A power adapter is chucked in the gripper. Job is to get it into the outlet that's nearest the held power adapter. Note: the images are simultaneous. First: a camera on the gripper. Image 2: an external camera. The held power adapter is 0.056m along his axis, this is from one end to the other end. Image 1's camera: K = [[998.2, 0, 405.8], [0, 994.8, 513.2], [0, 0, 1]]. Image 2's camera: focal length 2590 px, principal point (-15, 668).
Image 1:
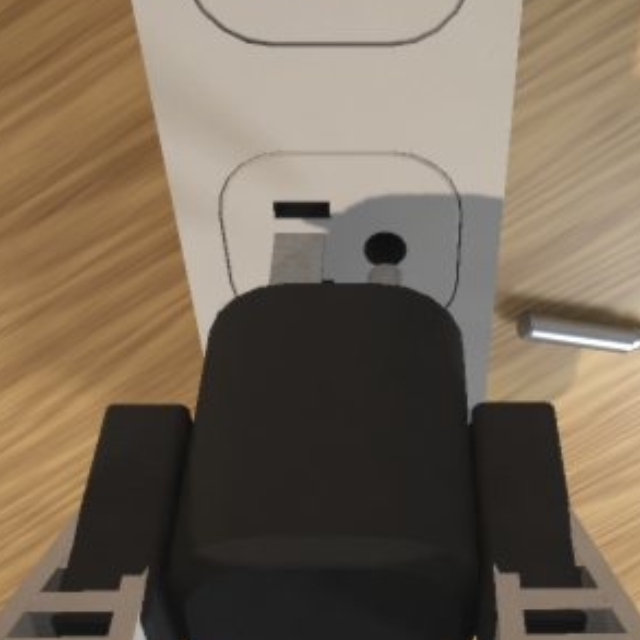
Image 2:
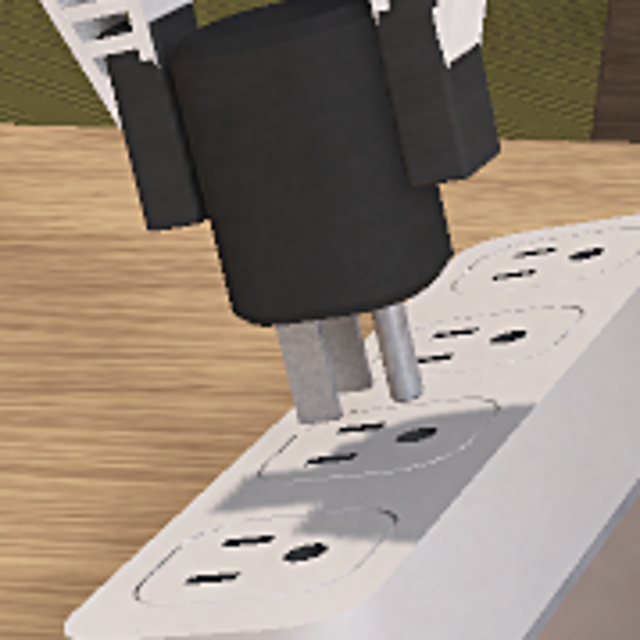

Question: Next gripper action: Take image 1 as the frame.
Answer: It's lined up and straight, so guide it straight in.
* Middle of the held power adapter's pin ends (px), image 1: (341, 276)
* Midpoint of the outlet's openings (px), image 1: (342, 249)
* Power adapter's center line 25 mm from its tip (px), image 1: (335, 408)
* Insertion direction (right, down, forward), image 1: [-0.01, -0.78, 0.63]
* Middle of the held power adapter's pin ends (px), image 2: (370, 402)
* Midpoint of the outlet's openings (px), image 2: (378, 439)
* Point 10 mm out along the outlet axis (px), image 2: (363, 374)
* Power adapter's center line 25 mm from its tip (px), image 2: (330, 234)
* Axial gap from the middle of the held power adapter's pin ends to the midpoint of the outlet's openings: 6 mm
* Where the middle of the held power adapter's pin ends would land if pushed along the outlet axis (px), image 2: (378, 439)
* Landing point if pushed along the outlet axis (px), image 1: (343, 250)
